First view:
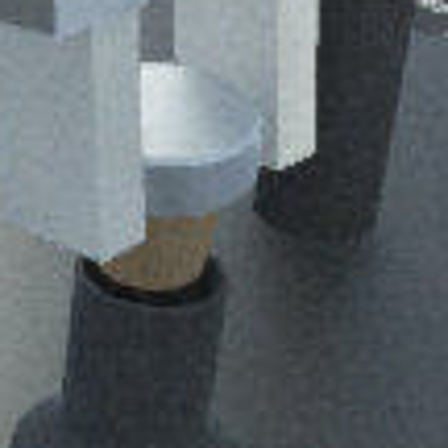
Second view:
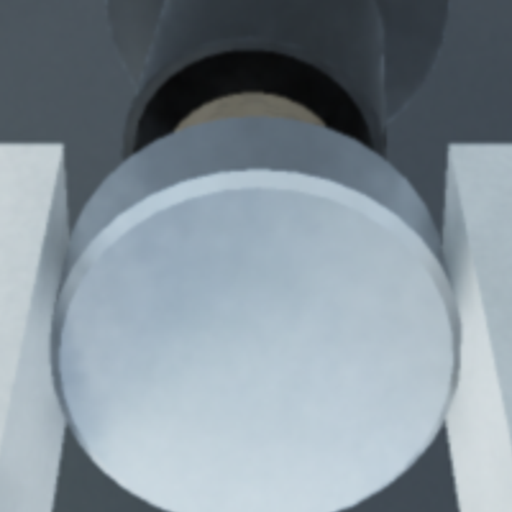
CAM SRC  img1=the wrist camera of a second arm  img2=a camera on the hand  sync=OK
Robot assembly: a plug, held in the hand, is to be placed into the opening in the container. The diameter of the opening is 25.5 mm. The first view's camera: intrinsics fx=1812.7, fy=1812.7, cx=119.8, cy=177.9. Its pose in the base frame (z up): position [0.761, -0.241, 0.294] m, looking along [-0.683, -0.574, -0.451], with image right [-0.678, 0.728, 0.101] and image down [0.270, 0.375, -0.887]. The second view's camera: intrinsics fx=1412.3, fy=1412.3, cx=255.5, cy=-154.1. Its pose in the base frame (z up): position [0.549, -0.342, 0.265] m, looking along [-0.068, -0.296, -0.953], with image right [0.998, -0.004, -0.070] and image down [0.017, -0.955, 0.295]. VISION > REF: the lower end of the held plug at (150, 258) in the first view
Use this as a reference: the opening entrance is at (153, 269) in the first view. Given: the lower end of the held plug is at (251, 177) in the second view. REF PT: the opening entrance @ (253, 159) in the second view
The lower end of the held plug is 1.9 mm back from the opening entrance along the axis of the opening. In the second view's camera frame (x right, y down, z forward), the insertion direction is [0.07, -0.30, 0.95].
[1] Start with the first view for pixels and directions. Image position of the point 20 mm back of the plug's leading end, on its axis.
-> (157, 162)
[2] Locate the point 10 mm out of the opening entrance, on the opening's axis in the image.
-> (159, 221)
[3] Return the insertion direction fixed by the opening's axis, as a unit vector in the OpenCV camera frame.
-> [-0.10, 0.89, 0.45]
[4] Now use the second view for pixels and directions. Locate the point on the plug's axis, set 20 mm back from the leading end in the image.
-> (254, 288)
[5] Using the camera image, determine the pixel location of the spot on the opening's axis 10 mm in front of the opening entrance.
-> (246, 211)
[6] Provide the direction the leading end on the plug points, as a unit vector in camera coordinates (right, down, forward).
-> [-0.02, -0.28, 0.96]
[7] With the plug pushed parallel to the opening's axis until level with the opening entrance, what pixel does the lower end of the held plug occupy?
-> (253, 168)
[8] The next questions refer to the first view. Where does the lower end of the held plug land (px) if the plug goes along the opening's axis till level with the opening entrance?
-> (149, 267)
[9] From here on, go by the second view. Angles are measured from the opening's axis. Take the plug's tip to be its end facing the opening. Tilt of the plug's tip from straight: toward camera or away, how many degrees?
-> Away, 2°
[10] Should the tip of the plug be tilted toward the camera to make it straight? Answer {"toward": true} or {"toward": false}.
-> {"toward": true}
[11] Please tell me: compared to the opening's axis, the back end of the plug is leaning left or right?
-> right
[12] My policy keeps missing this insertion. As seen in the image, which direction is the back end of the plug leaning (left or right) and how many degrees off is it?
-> Right, 5 degrees
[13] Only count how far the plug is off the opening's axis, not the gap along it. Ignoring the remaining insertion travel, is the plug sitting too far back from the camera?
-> Yes.
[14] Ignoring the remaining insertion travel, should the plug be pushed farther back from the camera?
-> No.
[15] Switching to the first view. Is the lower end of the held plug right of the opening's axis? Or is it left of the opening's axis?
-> left
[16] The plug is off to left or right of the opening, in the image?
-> Left
